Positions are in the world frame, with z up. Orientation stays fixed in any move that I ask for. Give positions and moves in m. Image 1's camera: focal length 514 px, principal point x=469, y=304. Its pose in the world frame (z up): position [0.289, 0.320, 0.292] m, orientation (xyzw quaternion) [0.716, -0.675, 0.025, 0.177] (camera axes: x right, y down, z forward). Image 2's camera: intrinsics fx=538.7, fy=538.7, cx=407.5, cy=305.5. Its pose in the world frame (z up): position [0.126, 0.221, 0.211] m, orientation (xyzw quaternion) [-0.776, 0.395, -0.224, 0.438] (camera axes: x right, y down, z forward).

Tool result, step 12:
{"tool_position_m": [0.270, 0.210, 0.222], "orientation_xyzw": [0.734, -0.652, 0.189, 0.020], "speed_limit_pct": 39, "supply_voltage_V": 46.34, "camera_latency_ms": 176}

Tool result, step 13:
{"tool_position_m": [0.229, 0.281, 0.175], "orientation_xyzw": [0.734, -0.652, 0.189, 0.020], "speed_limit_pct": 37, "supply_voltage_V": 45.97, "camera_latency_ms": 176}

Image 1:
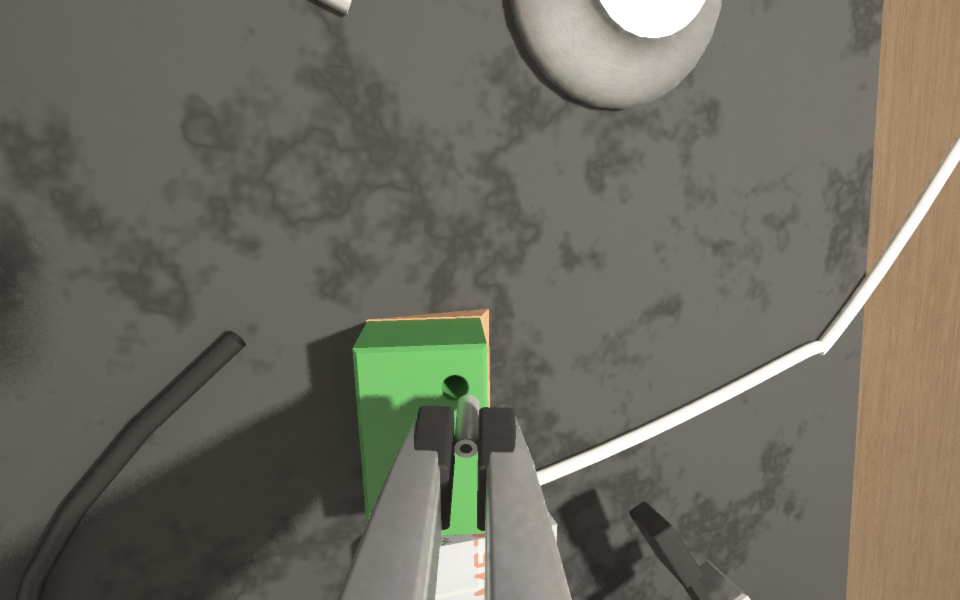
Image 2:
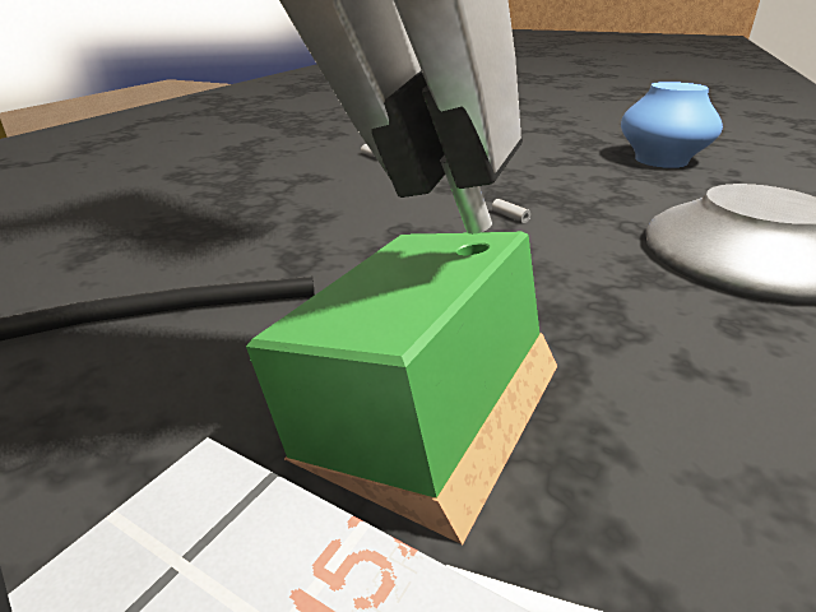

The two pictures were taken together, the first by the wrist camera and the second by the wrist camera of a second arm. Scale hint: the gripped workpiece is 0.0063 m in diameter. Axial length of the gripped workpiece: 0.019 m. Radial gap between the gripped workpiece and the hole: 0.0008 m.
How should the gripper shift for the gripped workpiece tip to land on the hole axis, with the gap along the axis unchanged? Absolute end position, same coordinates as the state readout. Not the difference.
[0.231, 0.285, 0.174]
